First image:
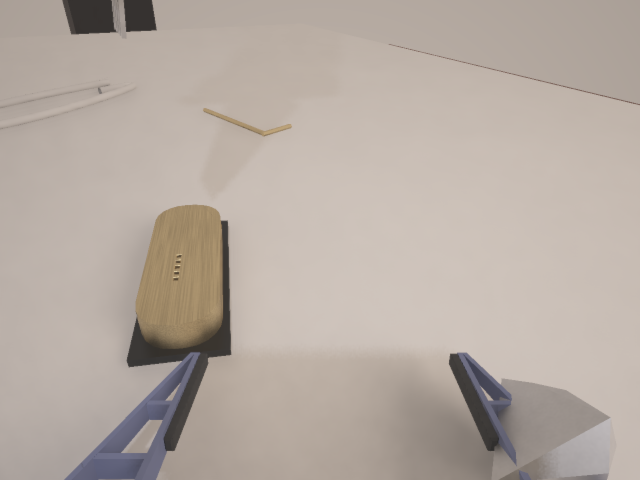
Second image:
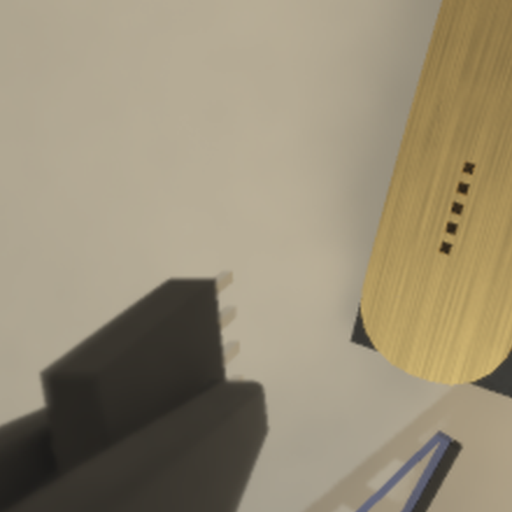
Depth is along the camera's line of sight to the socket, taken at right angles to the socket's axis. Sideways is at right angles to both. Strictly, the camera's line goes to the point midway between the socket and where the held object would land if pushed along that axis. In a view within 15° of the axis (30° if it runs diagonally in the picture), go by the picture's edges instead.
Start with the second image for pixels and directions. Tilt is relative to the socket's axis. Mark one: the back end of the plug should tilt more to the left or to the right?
left

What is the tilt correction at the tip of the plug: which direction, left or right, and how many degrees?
Right, 7°

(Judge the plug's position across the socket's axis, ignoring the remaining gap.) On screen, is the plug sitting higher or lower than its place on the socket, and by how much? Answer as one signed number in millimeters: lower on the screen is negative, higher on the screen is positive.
+0.6 mm

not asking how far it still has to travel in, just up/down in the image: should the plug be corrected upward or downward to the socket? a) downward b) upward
a

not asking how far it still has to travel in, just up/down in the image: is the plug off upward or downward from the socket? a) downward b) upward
b

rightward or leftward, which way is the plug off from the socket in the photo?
leftward

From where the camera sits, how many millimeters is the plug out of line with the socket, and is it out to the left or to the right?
3.2 mm, to the left

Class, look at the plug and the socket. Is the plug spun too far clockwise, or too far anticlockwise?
anticlockwise

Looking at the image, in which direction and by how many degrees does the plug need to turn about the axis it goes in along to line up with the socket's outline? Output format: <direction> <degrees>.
clockwise 18

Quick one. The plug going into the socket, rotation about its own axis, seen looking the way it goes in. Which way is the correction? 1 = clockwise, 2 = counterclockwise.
1
